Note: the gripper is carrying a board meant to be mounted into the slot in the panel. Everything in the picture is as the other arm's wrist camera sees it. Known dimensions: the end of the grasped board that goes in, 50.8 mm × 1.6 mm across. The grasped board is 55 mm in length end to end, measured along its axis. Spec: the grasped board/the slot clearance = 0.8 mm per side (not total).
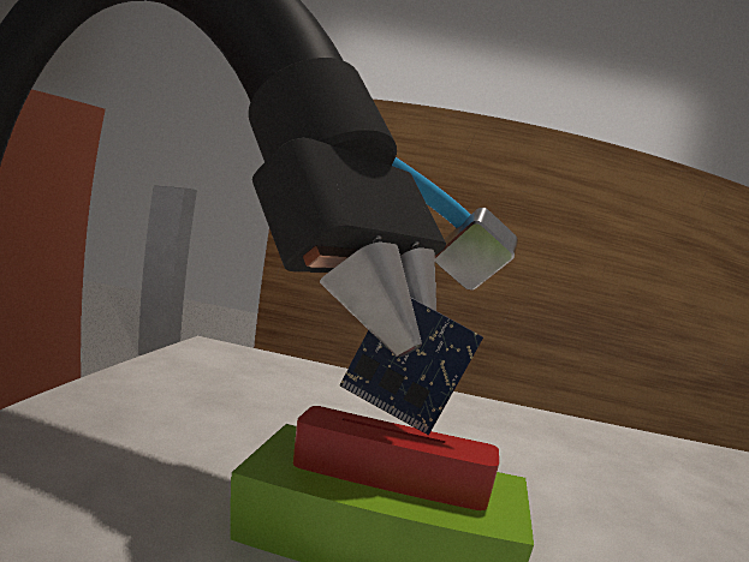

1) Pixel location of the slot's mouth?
(393,430)

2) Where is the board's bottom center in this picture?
(383,410)

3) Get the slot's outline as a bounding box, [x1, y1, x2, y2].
[341, 418, 445, 443]

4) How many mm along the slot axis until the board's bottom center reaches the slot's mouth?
9 mm

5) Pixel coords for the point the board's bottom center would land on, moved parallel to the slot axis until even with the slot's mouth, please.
(381,426)

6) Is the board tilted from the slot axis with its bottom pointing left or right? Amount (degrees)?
18° left

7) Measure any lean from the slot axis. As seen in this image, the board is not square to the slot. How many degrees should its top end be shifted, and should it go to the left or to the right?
18 degrees, to the left

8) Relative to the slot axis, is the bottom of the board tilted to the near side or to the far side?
Near side

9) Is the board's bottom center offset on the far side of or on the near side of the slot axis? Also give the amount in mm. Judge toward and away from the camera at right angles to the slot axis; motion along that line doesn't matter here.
3 mm to the far side

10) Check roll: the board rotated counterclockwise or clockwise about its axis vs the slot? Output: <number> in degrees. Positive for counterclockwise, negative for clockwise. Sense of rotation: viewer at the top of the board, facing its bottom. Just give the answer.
1

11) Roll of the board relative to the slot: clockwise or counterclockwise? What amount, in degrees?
1° counterclockwise

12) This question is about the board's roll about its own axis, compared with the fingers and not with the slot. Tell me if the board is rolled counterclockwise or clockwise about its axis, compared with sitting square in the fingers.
Counterclockwise
